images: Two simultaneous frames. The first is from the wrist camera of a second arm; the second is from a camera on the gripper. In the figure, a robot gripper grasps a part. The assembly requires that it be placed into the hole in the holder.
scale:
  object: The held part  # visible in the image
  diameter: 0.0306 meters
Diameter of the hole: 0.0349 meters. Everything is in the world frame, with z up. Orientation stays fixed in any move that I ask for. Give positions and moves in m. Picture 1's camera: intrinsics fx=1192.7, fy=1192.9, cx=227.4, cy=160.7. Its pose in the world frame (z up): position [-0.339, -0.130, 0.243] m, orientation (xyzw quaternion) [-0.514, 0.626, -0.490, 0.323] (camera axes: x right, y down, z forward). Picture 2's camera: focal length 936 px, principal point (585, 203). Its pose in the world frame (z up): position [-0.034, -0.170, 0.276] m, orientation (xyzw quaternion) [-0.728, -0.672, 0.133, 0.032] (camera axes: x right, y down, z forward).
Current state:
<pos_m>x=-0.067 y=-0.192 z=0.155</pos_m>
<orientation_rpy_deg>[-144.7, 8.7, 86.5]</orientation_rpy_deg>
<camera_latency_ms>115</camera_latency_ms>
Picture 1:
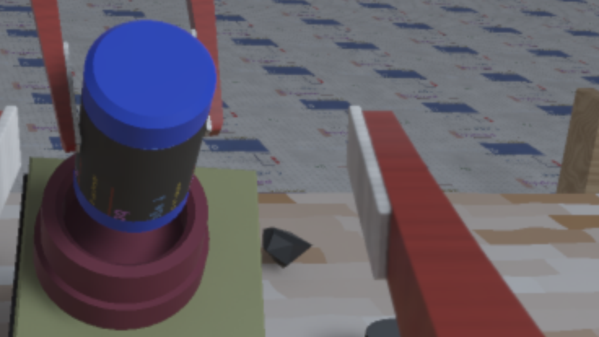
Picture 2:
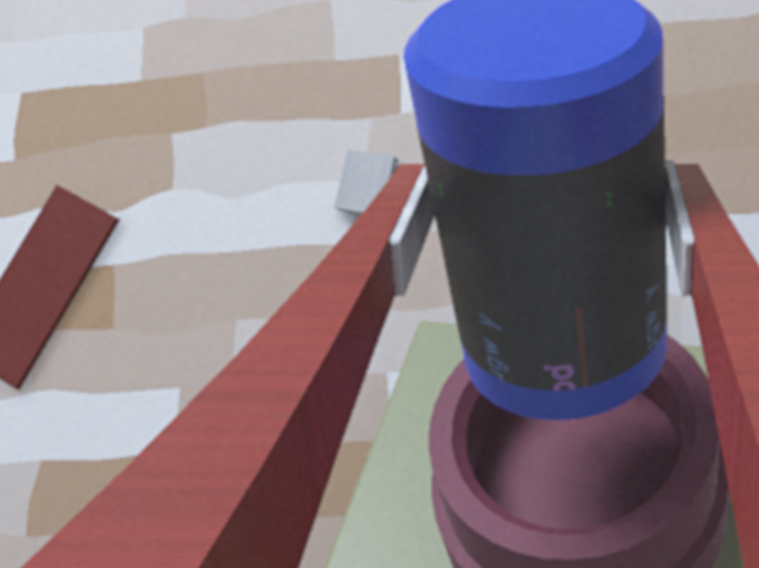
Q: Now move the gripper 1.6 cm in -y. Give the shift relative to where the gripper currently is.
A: x=0.000 y=-0.016 z=0.000

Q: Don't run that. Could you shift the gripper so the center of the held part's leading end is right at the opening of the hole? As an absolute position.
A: x=-0.057 y=-0.193 z=0.145
